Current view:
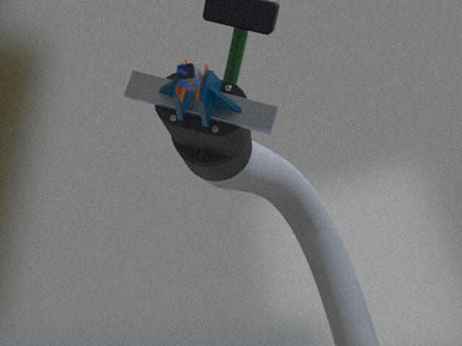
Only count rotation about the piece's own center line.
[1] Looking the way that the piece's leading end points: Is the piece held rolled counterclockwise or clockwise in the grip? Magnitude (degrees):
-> 20° clockwise

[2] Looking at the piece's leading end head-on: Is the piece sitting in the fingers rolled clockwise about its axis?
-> no
